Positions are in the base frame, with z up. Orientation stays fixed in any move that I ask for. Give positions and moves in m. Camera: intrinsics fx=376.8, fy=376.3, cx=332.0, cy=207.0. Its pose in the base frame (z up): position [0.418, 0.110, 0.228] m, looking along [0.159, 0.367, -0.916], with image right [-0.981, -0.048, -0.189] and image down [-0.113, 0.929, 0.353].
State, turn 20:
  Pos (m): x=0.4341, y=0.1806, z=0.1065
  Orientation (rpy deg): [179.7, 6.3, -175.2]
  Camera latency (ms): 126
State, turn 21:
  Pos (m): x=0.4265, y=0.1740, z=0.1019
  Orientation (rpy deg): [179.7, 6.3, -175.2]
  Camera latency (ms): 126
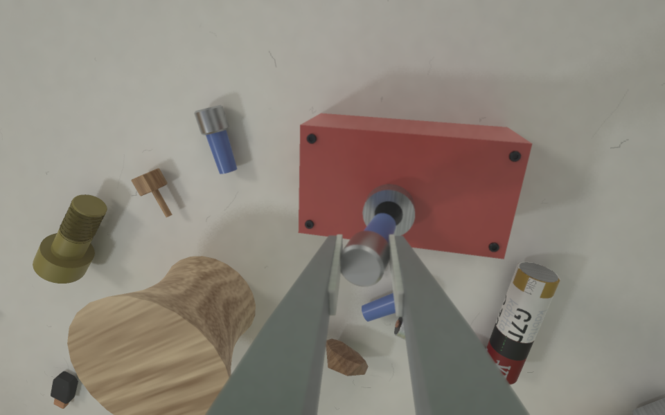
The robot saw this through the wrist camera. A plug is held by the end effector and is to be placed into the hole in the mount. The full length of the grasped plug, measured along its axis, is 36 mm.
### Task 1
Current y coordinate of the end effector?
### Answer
0.1740 m
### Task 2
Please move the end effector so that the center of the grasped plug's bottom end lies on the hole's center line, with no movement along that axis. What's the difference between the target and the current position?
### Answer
x=-0.0015, y=-0.0017, z=0.0000
